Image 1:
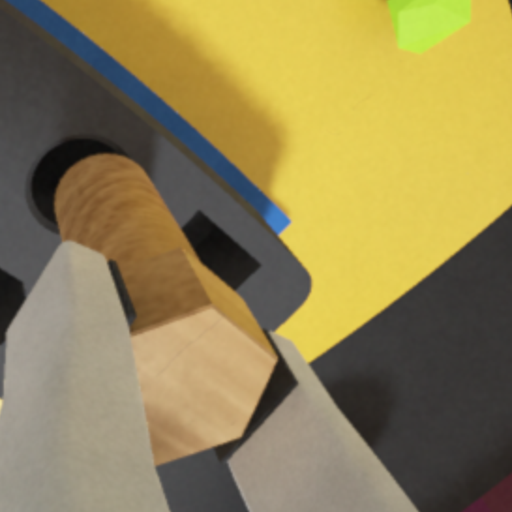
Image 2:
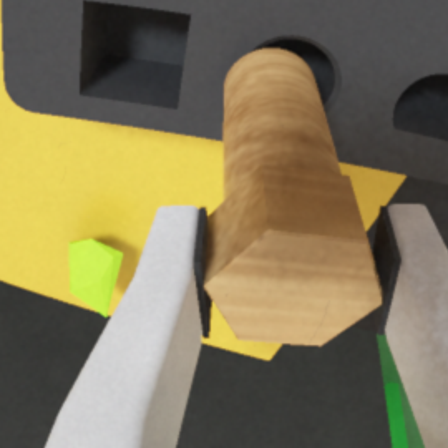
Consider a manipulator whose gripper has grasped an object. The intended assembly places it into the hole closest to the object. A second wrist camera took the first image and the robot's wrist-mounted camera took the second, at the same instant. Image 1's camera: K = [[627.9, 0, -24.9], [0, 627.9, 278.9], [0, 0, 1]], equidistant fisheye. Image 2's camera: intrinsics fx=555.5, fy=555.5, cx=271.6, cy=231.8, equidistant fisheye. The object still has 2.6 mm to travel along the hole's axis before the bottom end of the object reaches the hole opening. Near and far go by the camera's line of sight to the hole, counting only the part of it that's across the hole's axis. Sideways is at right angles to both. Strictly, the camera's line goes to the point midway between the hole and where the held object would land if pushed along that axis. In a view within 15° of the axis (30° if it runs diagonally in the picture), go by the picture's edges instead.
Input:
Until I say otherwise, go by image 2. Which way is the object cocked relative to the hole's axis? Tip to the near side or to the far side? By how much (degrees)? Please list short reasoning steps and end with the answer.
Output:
Tip at [269, 87]
50 mm back along its center line: [282, 180]
If it were straight, that would be at [267, 177]
The difference has a component of 3.7 px to the far side
At about 3.24 px/mm, that's 3.7 / 3.24 = 1.1 mm
Its back end leans asin(1.1 / 50) = 1° that way, so its tip points to the near side
Answer: 1° to the near side
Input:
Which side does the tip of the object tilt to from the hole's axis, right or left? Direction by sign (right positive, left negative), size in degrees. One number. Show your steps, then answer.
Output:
Tip at [269, 87]
50 mm back along its center line: [282, 180]
If it were straight, that would be at [267, 177]
The difference has a component of 14.3 px right
At about 4.01 px/mm, that's 14.3 / 4.01 = 3.6 mm
Its back end leans asin(3.6 / 50) = 4° that way, so its tip points left
Answer: -4
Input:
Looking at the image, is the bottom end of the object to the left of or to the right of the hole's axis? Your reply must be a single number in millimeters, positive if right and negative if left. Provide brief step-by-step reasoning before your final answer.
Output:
Tip at [269, 87], hole at [290, 82]
Gap along the axis ≈ 2.6 mm
Pushed straight in, it lands at [269, 83]
Its miss has a component of 20.9 px left
Scale that way ≈ 3.06 px/mm
Offset = 20.9 / 3.06 = 6.8 mm
Answer: -6.8
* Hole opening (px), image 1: [81, 187]
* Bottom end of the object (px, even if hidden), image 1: [103, 199]
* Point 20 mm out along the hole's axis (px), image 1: [95, 218]
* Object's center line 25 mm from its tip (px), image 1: [118, 236]
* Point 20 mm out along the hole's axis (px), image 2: [292, 112]
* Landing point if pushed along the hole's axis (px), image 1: [101, 195]
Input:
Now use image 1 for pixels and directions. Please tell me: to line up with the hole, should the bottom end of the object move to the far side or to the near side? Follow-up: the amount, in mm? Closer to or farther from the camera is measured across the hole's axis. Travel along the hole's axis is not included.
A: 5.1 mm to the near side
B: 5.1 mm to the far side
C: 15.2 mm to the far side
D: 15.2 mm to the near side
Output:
A
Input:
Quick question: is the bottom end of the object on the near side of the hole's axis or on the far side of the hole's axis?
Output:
Far side
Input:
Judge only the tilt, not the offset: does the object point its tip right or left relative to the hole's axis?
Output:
Right
